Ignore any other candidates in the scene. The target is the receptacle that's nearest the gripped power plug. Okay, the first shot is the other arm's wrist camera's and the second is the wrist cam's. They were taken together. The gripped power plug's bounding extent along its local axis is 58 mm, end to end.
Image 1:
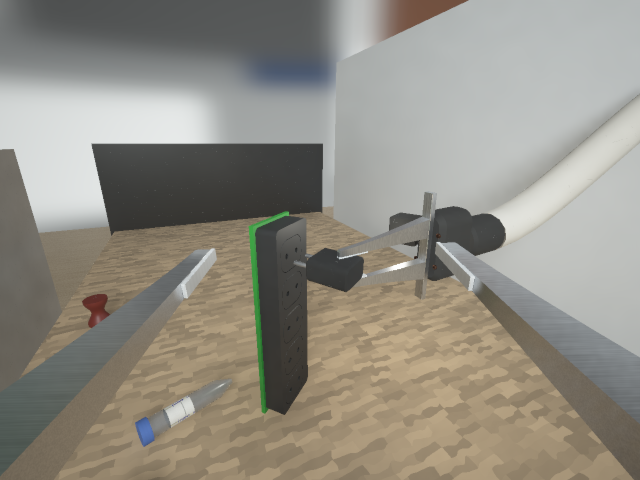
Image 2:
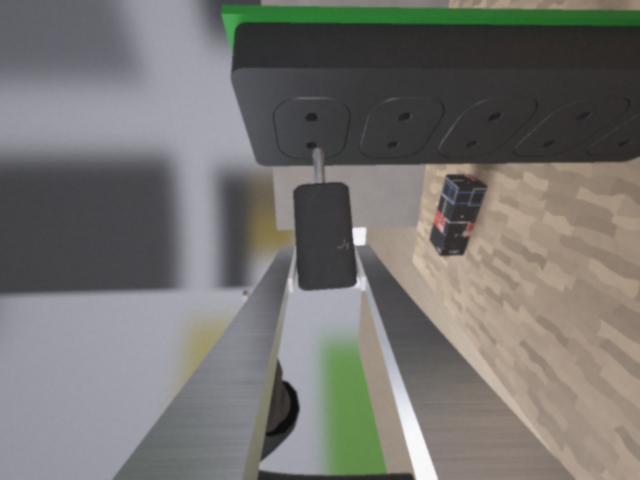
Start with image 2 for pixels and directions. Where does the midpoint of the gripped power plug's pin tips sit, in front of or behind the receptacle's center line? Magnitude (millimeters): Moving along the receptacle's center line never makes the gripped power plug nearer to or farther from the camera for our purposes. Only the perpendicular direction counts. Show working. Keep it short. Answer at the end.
Image 2: tip at [318, 160], receptacle at [311, 132]
Image 1: tip at [300, 258], receptacle at [291, 253]
Let g be the gap along the axis, d the offset away from image 2's camera, and s the offset to the right in image 2
s ≈ 2.5 mm
In image 2 it looks 11.8 mm out along the axis: 0.78 g + 0.63 d - 0.01 s = 11.8
In image 1 it looks 9.1 mm out along the axis: 0.89 g - 0.41 d + 0.2 s = 9.1
Solving: g = 11.7 mm, d = 4.3 mm
Final answer: 4.3 mm behind

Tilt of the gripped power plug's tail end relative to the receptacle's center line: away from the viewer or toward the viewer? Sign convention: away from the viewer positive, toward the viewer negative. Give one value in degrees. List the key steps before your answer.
Tip at [318, 160]
50 mm back along its center line: [326, 268]
If it were straight, that would be at [322, 266]
The difference has a component of 3.3 px away from the viewer
At about 0.53 px/mm, that's 3.3 / 0.53 = 6.2 mm
Its tail end leans asin(6.2 / 50) = 7° that way, so its tip points toward the viewer
Final answer: 7

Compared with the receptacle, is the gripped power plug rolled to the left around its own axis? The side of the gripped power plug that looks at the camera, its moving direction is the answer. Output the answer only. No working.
yes
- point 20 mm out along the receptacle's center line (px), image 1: [309, 256]
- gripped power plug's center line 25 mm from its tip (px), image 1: [322, 265]
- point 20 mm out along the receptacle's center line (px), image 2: [313, 171]
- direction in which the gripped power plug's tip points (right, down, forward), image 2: [-0.07, -0.98, 0.19]
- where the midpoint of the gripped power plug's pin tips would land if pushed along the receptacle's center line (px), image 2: [317, 138]
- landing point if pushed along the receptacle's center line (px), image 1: [289, 257]

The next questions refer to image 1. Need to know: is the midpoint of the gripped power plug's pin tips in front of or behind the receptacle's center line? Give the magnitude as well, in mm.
2.8 mm in front

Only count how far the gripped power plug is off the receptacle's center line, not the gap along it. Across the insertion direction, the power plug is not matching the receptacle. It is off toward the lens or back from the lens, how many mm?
Toward the lens, 2.8 mm.
